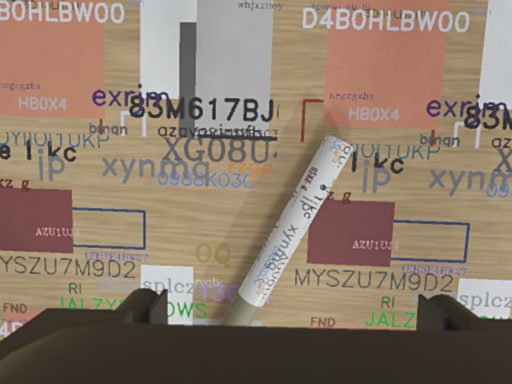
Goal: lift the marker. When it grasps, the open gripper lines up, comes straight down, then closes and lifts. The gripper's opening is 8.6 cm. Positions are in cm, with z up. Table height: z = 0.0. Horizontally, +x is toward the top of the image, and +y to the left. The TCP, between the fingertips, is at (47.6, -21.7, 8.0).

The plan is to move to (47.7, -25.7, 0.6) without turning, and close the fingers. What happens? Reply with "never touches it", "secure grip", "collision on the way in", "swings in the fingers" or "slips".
collision on the way in

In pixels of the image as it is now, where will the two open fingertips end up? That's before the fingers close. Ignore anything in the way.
(275, 249) and (429, 252)

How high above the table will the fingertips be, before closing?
0.6 cm

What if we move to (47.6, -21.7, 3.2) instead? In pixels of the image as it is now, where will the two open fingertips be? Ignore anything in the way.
(196, 265) and (371, 268)

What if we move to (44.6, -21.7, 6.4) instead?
(182, 361) and (394, 367)

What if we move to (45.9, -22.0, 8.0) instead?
(178, 355) and (422, 362)

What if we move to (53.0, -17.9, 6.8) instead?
(71, 156) and (303, 159)

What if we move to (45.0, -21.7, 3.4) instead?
(196, 317) and (371, 321)

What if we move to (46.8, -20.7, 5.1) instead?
(163, 297) and (360, 301)

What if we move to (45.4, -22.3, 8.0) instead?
(186, 370) and (430, 376)
